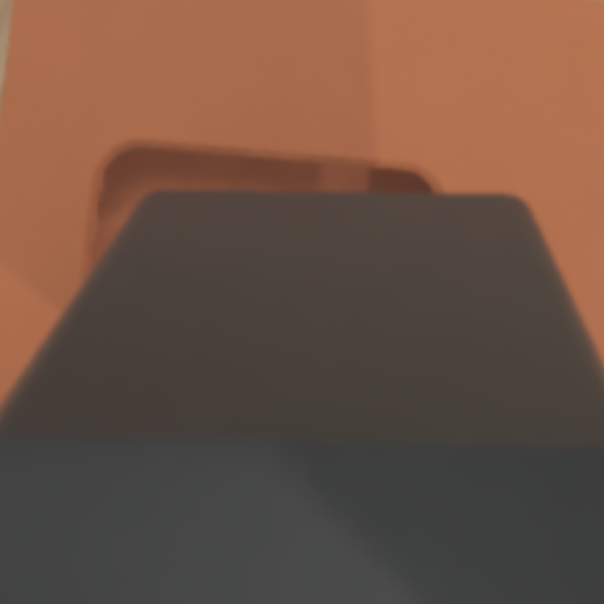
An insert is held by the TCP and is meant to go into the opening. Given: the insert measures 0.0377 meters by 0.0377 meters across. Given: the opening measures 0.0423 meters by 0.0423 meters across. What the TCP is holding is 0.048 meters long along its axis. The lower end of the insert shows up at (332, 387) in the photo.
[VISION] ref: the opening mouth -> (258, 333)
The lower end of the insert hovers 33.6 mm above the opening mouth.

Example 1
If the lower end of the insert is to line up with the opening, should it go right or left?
Left
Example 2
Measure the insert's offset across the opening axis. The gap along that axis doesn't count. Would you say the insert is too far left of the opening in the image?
No
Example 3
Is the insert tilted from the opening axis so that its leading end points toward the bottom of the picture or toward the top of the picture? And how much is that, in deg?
Up, 8°
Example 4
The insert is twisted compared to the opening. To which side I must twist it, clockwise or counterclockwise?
Clockwise
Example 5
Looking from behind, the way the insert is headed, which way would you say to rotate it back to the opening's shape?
Clockwise.
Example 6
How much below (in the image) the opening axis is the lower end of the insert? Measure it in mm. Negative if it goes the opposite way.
-3
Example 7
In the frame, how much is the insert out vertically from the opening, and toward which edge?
3 mm, toward the top edge
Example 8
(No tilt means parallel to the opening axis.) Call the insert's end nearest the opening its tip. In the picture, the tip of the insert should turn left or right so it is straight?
left
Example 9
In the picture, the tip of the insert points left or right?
right
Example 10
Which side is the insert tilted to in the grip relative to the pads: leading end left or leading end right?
Right
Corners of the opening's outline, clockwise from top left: (103, 144), (443, 173), (415, 524), (65, 501)
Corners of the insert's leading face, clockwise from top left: (133, 189), (535, 193), (531, 584), (137, 574)
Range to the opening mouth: 15.4 cm
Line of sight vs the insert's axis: 24°
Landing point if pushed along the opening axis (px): (309, 308)
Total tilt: 11°
